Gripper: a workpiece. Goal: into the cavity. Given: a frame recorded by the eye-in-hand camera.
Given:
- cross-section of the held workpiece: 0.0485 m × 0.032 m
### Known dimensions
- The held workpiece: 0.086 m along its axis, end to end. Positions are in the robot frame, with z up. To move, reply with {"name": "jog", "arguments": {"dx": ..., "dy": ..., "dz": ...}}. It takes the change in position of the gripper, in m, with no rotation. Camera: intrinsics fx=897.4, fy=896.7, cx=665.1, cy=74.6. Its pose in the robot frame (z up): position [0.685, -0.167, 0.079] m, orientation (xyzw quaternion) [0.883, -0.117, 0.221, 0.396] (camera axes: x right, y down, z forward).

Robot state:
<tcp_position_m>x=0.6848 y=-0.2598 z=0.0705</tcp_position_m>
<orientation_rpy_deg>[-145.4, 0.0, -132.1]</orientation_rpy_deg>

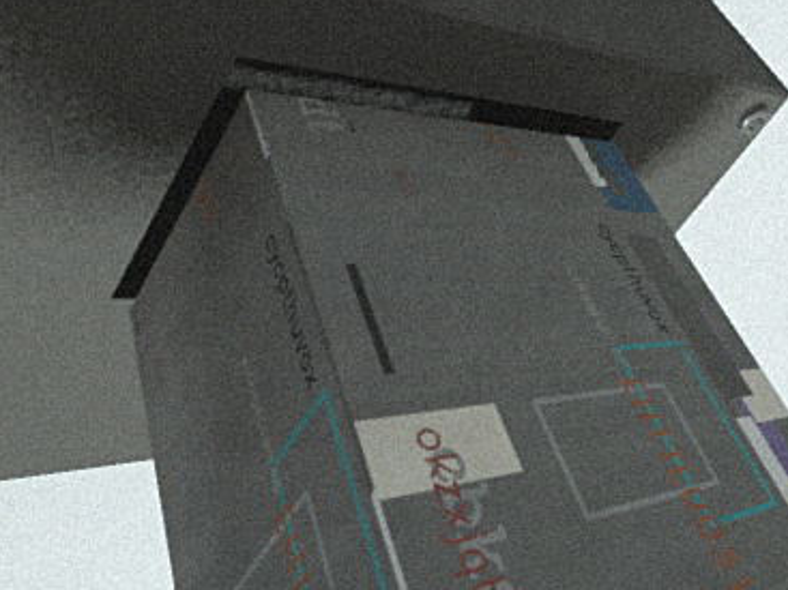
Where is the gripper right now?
x=0.6848 y=-0.2598 z=0.0705
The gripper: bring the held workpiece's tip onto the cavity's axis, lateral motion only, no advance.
{"name": "jog", "arguments": {"dx": 0.0005, "dy": 0.0011, "dz": 0.0000}}
